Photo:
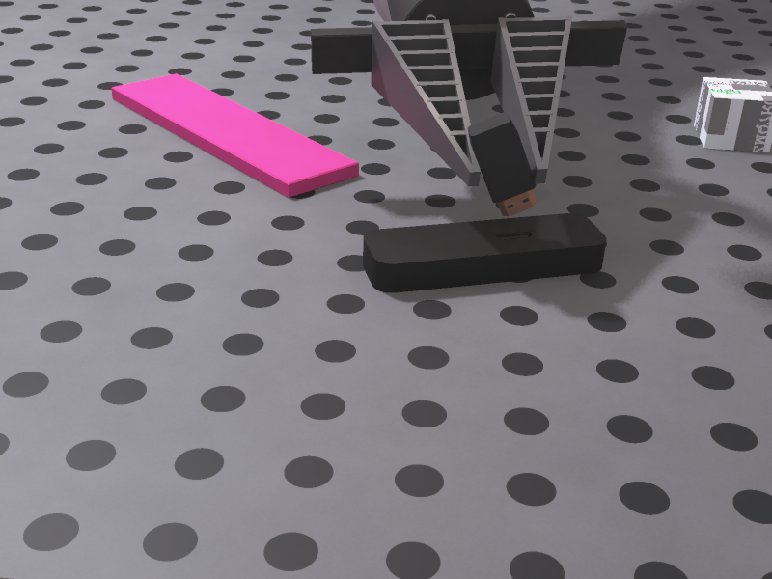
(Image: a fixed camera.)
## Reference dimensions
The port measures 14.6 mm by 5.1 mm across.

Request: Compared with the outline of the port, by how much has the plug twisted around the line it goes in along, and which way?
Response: Clockwise, 8.1°.

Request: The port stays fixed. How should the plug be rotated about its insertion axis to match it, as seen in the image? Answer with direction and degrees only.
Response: counterclockwise 8.1 degrees

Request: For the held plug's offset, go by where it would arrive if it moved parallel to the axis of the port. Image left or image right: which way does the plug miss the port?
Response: Image right

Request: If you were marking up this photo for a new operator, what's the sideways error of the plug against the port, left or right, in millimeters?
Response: Right, 0.9 mm

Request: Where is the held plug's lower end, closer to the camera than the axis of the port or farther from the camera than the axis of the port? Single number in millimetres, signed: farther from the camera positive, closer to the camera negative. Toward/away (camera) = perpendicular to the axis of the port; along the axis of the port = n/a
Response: 0.9

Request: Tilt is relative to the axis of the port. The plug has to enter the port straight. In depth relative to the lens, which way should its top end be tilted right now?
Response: Away from the lens

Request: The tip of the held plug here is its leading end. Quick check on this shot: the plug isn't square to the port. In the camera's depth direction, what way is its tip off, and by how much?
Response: Away from the camera, 13.0°
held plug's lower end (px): [519, 209]
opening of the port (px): [514, 235]
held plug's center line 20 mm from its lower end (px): [504, 167]
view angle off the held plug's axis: 55.1 degrees
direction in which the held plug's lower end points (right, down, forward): [0.36, 0.72, 0.59]
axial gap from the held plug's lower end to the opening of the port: 11.0 mm
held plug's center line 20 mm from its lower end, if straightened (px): [525, 160]
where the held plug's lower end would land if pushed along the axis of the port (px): [516, 234]
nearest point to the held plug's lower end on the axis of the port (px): [517, 209]
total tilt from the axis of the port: 24.6 degrees
